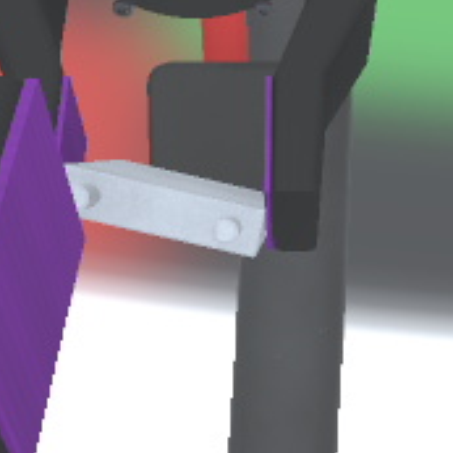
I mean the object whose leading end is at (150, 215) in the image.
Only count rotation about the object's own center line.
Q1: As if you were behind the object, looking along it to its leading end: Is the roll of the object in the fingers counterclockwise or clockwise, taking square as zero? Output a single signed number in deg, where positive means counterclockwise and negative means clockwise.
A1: 13
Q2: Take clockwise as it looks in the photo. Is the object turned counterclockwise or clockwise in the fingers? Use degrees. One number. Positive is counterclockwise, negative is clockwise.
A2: -13
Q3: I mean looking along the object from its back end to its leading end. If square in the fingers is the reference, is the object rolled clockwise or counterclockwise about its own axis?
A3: Counterclockwise
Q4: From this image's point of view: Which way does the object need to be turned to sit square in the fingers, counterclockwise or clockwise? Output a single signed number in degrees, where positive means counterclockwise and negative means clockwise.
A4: 13
